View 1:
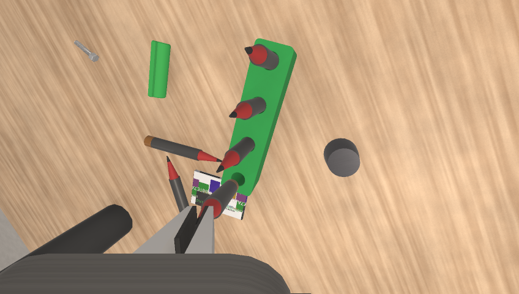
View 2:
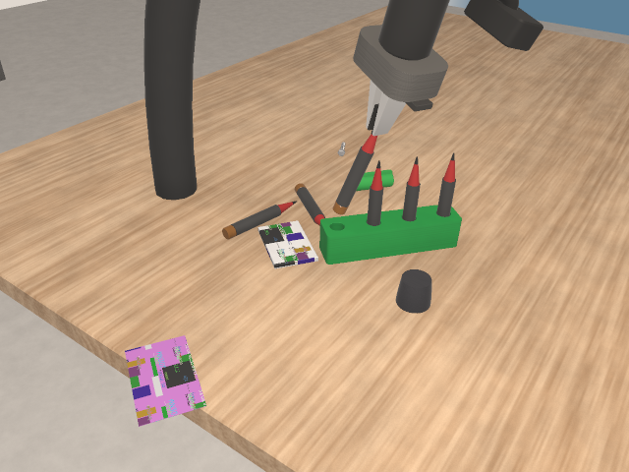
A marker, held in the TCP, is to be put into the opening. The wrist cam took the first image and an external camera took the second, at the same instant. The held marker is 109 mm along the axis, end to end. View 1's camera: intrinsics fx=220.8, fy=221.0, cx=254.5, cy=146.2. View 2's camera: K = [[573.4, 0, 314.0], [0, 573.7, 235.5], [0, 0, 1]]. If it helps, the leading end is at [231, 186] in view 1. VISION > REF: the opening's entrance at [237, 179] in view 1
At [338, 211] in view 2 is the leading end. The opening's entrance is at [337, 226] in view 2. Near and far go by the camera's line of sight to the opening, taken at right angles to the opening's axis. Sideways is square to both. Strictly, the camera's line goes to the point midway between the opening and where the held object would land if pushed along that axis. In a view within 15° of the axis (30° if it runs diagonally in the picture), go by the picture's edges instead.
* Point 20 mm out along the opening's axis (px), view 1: [231, 187]
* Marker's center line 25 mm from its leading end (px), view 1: [226, 191]
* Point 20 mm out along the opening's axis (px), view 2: [337, 210]
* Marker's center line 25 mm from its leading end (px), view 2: [347, 192]
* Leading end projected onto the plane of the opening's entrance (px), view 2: [337, 226]
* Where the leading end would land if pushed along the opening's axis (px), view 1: [237, 178]
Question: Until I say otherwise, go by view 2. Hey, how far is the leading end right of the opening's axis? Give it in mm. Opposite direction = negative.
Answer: 0.8
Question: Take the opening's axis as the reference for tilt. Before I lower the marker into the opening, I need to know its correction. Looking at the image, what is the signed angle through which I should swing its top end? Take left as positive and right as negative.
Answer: 19°
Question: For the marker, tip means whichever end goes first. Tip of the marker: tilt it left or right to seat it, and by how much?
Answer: Right by 19°
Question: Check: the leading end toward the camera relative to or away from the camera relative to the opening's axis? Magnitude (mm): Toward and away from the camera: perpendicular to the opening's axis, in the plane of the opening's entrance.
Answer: 0.6 mm away
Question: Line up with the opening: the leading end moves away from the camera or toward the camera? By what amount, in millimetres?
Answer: 0.6 mm toward
